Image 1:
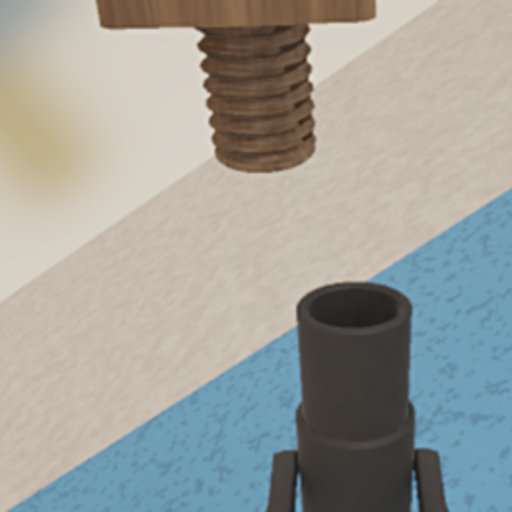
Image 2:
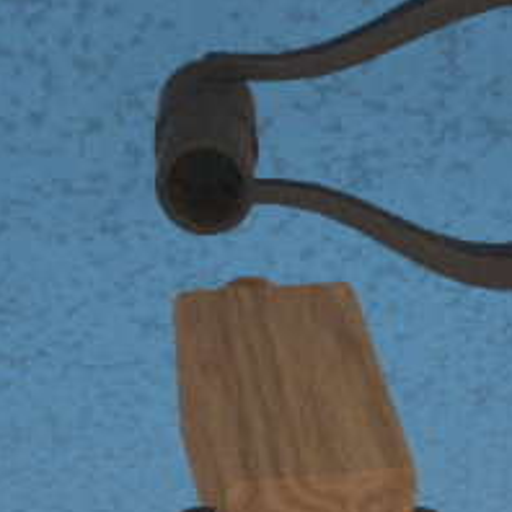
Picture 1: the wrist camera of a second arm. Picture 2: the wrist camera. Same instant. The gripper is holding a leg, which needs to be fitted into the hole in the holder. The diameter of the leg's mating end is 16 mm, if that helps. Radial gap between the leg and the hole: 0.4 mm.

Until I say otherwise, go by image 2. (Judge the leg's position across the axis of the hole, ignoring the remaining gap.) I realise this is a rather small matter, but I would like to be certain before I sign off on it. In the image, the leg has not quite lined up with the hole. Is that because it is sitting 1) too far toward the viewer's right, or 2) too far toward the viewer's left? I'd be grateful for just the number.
1
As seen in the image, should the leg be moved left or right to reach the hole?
Left
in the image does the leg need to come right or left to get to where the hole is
left
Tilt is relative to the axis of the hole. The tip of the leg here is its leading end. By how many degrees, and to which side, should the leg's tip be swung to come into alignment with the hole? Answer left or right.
7 degrees, right
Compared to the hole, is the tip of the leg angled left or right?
Left.
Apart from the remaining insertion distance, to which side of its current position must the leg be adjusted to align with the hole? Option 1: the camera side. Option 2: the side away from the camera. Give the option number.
1
